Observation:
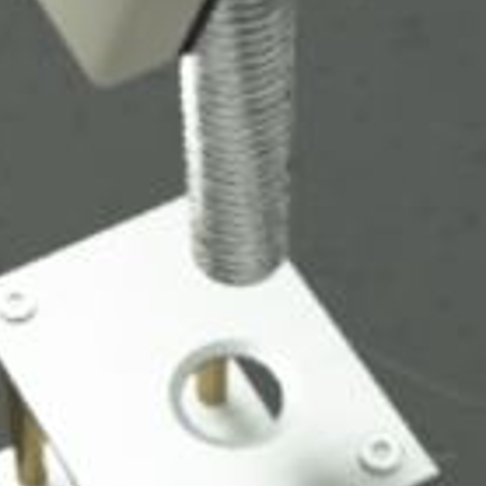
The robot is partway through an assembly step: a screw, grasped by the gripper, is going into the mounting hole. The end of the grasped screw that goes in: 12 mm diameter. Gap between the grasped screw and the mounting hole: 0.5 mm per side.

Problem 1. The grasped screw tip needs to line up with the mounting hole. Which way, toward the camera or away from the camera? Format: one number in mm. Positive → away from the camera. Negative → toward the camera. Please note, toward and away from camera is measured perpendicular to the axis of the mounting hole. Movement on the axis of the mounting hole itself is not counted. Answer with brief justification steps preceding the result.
Tip at x=239, y=248, mounting hole at x=234, y=393
Gap along the axis ≈ 31.2 mm
Pushed straight in, it lands at x=235, y=392
Its miss has a component of 0.6 px away from the camera
Scale that way ≈ 6.6 px/mm
Offset = 0.6 / 6.6 = 0.1 mm
Final answer: -0.1
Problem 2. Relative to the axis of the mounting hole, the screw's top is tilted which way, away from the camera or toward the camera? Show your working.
If it were straight, the screw would be seen about 36° from end-on
It's seen about 34° from end-on
Its top leans 36 - 34 = 2° toward the camera, so its tip points away from the camera
Final answer: Toward
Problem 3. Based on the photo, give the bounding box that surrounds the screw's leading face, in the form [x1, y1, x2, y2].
[190, 208, 287, 289]
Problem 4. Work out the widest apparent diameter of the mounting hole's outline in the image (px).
102 px
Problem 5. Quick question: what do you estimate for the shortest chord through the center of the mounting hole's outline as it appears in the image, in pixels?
85 px
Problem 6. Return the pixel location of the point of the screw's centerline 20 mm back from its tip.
x=238, y=149
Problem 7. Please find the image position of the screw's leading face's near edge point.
x=238, y=289
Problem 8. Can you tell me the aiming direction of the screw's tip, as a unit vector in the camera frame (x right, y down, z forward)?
[0.07, 0.57, 0.82]
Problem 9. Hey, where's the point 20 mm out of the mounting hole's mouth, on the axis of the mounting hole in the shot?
x=236, y=303
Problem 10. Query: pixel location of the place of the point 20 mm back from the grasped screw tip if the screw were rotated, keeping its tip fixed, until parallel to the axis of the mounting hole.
x=241, y=143
